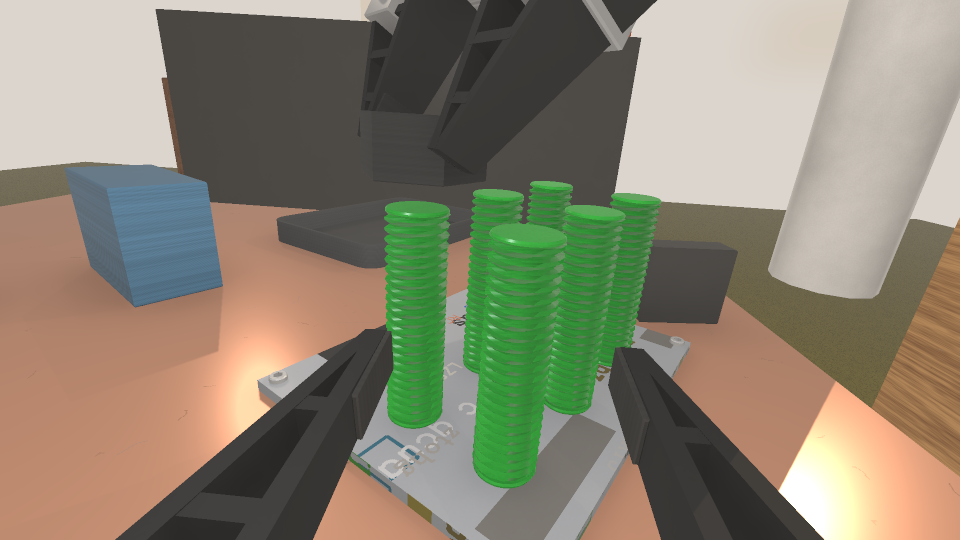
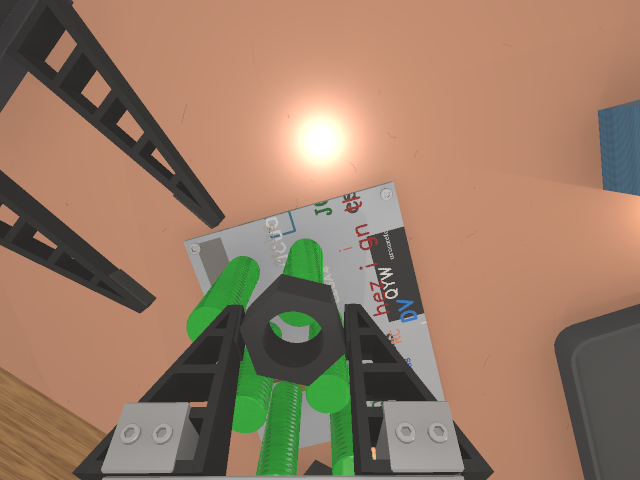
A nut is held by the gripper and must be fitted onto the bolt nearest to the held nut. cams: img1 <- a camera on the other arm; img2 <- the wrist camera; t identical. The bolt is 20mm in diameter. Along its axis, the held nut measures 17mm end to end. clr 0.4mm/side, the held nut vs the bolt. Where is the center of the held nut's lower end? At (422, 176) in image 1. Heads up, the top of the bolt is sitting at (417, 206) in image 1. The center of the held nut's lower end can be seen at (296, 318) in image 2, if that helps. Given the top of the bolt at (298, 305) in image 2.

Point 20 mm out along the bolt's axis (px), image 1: (418, 136)
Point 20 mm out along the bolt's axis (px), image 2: (295, 328)
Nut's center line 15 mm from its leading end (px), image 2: (293, 337)
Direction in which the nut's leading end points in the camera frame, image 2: [0.01, -0.27, 0.96]
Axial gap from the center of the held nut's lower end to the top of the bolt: 8.9 mm
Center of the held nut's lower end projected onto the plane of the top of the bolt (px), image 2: (297, 308)
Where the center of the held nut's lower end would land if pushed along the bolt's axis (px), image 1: (422, 206)
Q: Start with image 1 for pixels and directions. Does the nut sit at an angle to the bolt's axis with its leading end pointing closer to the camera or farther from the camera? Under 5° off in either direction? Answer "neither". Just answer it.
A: neither
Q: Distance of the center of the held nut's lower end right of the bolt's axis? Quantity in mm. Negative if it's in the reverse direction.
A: +1.3
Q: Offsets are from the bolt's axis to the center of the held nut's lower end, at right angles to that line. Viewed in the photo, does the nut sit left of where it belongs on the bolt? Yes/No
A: No
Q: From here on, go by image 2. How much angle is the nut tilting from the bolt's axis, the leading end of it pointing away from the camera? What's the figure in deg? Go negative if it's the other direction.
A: 0
